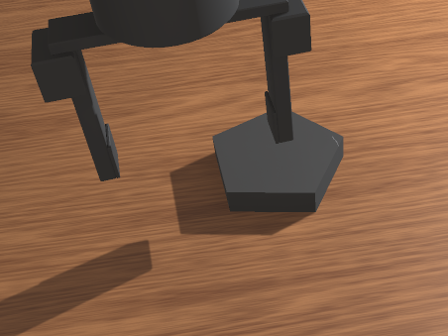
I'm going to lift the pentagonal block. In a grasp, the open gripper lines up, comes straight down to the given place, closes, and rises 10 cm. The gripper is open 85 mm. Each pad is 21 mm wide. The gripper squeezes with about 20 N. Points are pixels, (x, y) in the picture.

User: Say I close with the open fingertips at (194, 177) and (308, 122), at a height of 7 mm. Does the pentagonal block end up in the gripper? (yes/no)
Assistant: yes
